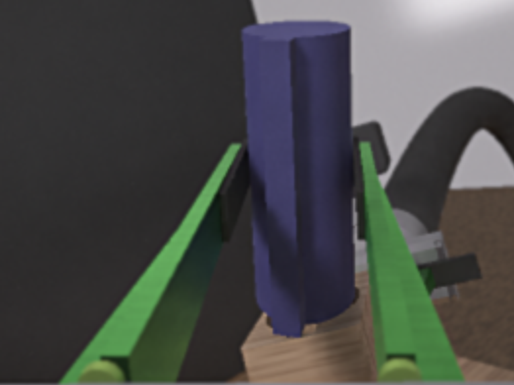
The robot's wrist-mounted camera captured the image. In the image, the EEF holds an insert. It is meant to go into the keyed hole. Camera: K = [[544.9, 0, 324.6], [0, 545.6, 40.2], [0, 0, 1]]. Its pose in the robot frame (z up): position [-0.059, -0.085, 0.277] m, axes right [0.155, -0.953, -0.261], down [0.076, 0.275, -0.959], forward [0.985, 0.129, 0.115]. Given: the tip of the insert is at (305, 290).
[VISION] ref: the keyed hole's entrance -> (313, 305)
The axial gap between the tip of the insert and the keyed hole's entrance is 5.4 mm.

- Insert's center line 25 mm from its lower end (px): (303, 209)
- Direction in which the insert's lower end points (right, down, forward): [0.03, 0.98, 0.18]
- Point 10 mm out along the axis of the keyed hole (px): (304, 270)
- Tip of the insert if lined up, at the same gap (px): (308, 286)

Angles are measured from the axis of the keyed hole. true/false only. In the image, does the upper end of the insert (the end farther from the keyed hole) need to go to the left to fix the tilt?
true

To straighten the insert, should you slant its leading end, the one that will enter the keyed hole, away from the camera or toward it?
toward

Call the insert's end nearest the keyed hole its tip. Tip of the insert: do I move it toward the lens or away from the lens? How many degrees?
Toward the lens, 19°

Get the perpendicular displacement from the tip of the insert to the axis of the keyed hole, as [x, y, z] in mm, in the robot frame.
[3.2, -0.1, 0.0]

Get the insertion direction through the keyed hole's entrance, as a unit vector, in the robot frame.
[0.00, 0.00, -1.00]

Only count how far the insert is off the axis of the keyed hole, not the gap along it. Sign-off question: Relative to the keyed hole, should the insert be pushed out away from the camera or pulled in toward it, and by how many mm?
Out away from the camera, 3.1 mm

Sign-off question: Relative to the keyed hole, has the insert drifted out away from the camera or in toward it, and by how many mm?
In toward the camera, 3.1 mm

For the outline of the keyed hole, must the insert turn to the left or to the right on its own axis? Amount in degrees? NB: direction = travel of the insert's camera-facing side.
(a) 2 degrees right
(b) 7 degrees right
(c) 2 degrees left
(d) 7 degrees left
b
